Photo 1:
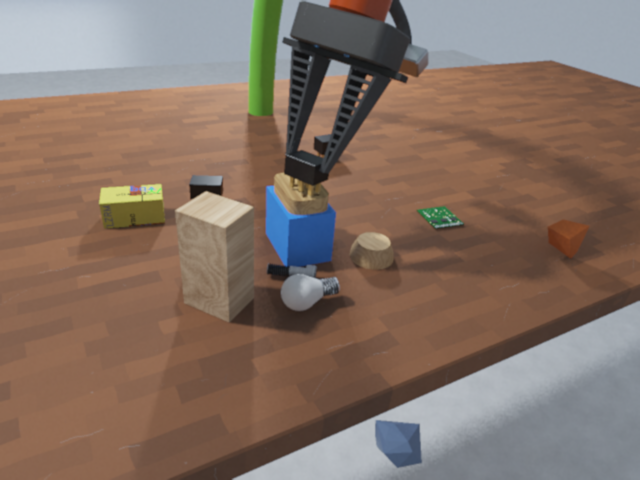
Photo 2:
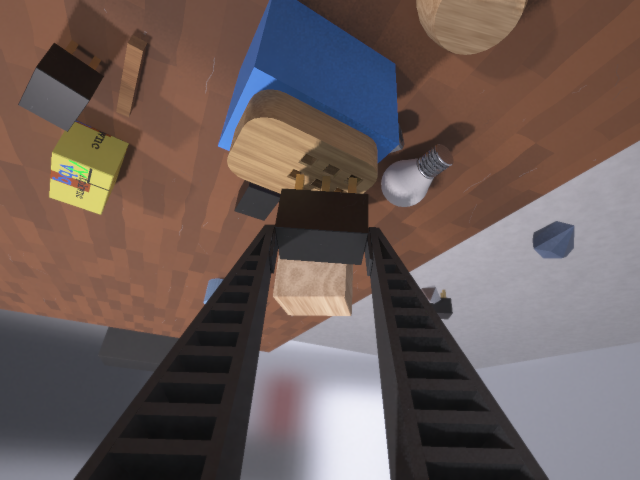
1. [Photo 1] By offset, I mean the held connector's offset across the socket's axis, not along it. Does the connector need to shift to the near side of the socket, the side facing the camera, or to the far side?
far
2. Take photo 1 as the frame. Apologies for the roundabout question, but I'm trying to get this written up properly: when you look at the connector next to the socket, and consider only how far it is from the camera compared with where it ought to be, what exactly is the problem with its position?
It's too close to the camera
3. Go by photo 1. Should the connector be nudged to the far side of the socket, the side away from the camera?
Yes
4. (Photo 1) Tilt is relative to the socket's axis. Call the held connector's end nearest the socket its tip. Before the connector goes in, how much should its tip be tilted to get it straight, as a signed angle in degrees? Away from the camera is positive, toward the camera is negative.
+4°
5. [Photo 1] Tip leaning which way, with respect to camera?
Toward the camera.
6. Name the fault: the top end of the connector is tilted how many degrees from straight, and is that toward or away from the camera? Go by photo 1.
4 degrees away from the camera
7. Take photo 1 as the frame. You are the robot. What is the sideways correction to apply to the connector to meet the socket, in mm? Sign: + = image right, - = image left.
+2 mm
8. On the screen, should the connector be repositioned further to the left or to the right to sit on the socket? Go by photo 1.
It should be repositioned further to the right.
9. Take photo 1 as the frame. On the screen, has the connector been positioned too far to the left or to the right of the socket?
It has been positioned too far to the left.
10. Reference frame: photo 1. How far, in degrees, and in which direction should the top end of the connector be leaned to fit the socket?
2° to the left
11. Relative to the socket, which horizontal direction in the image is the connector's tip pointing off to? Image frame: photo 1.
Left
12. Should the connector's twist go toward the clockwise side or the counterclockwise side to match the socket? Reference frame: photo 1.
clockwise
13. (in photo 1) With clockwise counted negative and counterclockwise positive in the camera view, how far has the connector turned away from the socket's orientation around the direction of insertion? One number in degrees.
+30°
